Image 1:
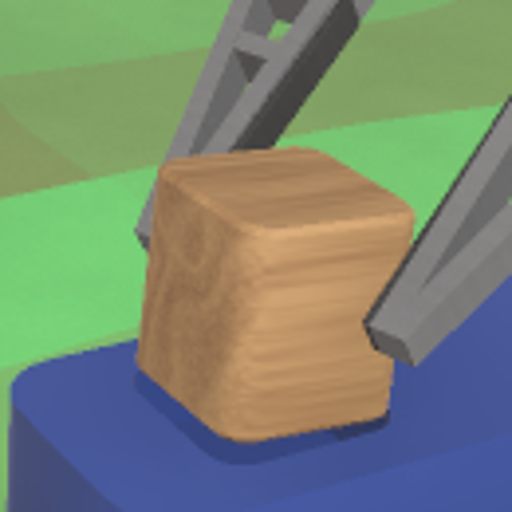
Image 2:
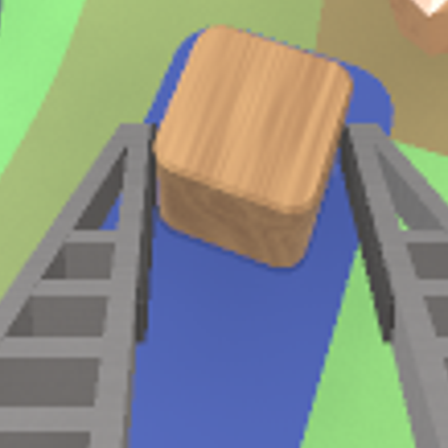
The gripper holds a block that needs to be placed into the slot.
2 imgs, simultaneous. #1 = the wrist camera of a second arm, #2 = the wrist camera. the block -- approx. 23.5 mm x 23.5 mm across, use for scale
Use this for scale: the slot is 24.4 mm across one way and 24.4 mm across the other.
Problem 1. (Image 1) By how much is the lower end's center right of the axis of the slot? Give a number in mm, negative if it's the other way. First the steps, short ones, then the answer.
Lower end at (259, 389), slot at (259, 397)
Gap along the axis ≈ 1.2 mm
Pushed straight in, it lands at (259, 398)
Its miss has a component of 0.6 px left
Scale that way ≈ 8.6 px/mm
Offset = 0.6 / 8.6 = 0.1 mm
Final answer: -0.1
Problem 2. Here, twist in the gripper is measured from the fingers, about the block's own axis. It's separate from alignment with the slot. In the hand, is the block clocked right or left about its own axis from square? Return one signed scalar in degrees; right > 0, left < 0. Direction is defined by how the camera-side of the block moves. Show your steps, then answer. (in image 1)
Across its lower end, its midline runs from (179, 403) to (336, 376)
Square in the fingers, that would run from (202, 417) to (313, 363)
So it's rolled about 21° left
Final answer: -21
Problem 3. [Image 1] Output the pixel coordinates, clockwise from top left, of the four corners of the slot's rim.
(117, 373), (288, 332), (406, 422), (226, 472)
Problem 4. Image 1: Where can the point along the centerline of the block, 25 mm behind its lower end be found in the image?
(285, 188)
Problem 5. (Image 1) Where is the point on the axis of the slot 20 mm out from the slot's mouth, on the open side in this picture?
(270, 241)
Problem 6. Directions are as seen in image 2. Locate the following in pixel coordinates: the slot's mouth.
(248, 182)
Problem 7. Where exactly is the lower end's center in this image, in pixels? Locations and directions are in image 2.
(248, 178)
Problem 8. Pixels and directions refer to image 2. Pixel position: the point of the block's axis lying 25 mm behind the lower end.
(255, 113)
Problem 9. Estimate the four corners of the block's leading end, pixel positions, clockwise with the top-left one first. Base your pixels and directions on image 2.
(207, 95), (335, 139), (294, 270), (158, 219)
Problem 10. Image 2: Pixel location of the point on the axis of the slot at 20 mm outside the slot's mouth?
(255, 121)
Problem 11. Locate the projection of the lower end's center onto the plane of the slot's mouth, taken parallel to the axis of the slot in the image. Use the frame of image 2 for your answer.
(248, 182)
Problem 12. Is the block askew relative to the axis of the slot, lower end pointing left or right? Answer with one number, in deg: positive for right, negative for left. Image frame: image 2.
0
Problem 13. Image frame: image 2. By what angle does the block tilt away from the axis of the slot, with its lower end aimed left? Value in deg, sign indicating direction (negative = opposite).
0
